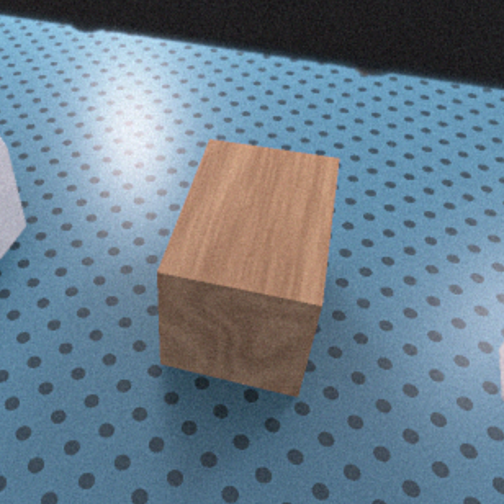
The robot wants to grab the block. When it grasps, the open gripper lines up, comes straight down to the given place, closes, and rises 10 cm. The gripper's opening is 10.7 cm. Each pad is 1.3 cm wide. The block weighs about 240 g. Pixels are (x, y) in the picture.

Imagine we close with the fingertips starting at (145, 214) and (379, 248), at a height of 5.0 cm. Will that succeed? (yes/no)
yes
